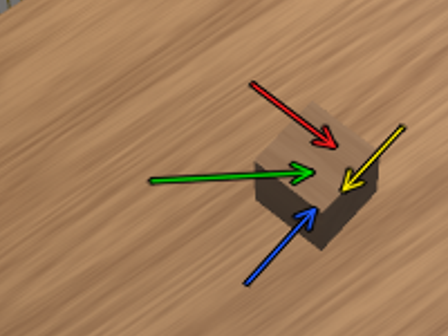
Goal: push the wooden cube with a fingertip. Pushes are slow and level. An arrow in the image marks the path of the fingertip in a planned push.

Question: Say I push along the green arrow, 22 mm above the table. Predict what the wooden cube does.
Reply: It slides along with almost no turn.
